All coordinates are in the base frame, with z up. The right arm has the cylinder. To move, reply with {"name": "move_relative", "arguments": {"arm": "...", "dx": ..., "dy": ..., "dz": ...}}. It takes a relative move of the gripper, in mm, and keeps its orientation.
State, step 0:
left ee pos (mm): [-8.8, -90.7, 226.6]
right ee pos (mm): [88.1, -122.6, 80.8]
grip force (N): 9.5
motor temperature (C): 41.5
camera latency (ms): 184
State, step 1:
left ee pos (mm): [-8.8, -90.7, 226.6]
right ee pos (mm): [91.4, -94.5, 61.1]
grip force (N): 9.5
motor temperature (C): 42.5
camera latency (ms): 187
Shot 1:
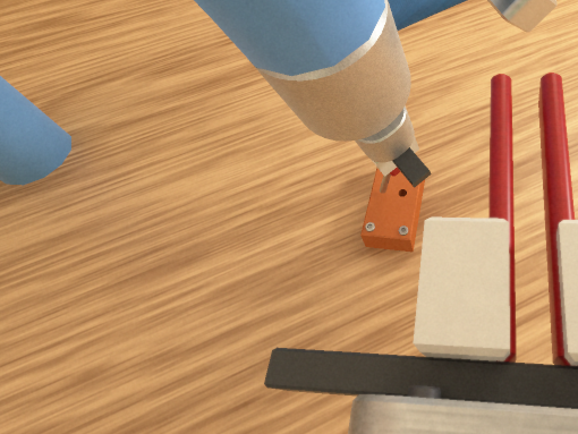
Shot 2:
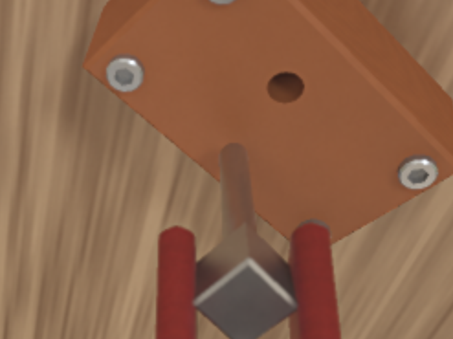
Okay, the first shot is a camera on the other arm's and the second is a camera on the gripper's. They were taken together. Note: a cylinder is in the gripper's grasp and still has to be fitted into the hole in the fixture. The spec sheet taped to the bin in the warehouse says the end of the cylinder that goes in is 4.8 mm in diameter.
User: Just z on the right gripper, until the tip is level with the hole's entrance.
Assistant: {"name": "move_relative", "arguments": {"arm": "right", "dx": 0.0, "dy": 0.0, "dz": -4.3}}
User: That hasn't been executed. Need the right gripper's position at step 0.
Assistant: [88.1, -122.6, 80.8]
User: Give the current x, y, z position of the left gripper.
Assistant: [-8.8, -90.7, 226.6]
